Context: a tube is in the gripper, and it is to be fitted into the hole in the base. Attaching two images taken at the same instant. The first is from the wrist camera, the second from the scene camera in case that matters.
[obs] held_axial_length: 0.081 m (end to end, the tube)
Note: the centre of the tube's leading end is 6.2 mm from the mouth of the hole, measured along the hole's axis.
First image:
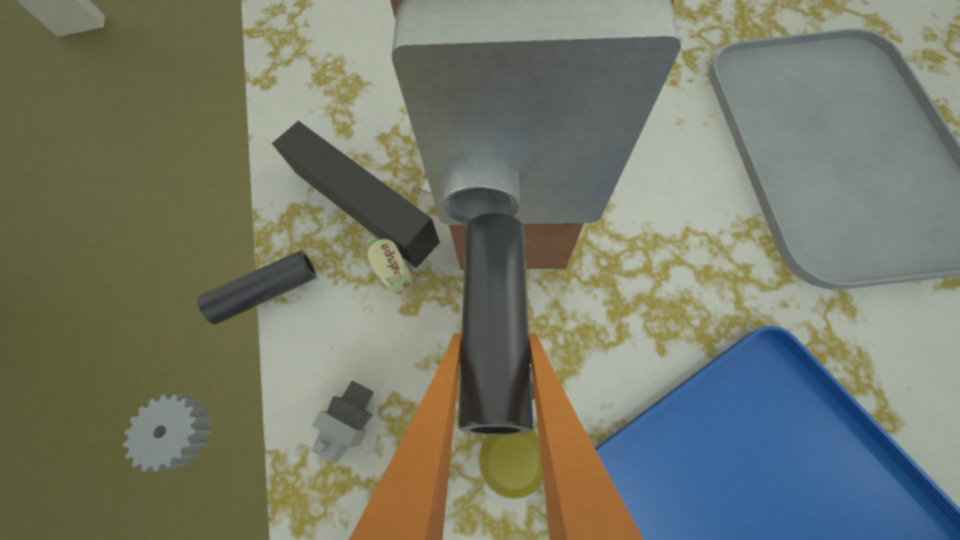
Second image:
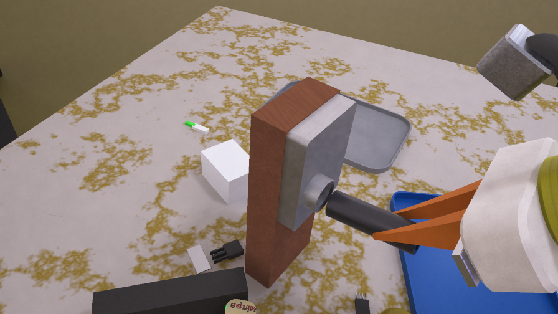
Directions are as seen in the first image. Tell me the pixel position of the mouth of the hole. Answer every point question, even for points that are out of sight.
(479, 208)
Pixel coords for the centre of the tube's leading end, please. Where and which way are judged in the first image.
(494, 231)
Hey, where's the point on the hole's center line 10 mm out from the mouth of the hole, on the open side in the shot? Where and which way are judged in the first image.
(479, 229)
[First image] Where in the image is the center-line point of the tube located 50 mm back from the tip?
(495, 341)
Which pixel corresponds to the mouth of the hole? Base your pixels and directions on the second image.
(324, 196)
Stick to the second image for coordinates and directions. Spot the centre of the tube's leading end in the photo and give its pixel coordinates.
(332, 203)
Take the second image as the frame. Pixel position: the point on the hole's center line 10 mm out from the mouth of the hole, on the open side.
(334, 202)
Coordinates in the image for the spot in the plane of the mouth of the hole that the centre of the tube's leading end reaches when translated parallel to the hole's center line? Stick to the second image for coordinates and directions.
(326, 199)
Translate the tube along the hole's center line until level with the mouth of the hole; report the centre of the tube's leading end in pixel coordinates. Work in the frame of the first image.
(494, 218)
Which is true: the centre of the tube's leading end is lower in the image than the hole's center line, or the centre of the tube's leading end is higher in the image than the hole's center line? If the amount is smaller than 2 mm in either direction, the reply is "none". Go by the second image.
none
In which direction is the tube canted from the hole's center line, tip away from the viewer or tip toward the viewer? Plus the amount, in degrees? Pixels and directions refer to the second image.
Away, 6.4 deg
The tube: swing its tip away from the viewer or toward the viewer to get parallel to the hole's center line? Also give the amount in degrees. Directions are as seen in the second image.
Toward, 6.4 deg
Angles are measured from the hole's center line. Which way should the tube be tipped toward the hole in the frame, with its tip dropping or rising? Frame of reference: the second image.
rising
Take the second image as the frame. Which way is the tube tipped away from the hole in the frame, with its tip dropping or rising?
dropping
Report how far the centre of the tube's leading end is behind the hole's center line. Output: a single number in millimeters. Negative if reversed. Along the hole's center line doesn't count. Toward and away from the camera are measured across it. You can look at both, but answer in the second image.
11
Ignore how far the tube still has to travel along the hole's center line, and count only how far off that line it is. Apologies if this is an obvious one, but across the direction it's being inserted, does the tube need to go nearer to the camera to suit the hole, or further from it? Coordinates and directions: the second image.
nearer
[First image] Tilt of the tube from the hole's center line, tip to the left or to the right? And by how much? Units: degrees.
Right, 0.2 deg
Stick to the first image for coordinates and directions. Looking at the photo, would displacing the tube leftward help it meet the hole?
Yes
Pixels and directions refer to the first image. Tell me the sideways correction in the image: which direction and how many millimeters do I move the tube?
Left, 6 mm
